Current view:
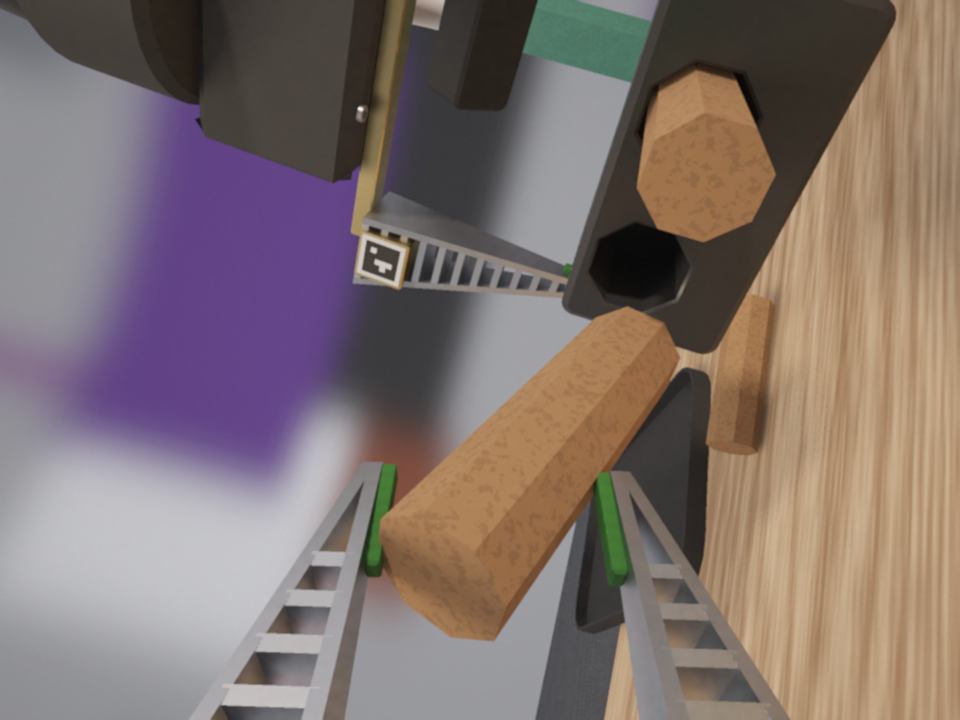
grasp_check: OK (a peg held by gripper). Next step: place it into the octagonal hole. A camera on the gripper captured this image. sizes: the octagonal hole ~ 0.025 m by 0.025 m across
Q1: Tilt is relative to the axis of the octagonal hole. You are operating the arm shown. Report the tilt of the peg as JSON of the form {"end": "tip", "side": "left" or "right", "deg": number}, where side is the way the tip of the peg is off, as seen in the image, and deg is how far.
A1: {"end": "tip", "side": "right", "deg": 18}

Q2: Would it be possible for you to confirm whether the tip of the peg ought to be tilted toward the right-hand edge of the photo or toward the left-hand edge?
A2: It ought to be tilted toward the left-hand edge.

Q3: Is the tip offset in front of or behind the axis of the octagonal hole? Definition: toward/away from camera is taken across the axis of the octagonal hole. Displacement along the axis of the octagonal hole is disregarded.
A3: Behind

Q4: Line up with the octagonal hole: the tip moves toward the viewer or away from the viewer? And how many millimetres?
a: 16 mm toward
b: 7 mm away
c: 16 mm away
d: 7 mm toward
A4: d

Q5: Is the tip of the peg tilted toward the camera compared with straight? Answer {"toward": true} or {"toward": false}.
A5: {"toward": false}

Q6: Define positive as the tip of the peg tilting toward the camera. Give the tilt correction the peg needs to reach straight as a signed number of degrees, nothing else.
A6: 5
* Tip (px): (630, 352)
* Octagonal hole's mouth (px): (638, 270)
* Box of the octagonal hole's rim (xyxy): [589, 225, 688, 312]
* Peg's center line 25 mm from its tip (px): (587, 402)
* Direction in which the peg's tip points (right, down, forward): [0.53, -0.42, 0.73]
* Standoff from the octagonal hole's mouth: 30 mm
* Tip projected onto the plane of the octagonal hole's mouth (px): (636, 292)
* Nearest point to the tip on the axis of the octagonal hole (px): (632, 328)
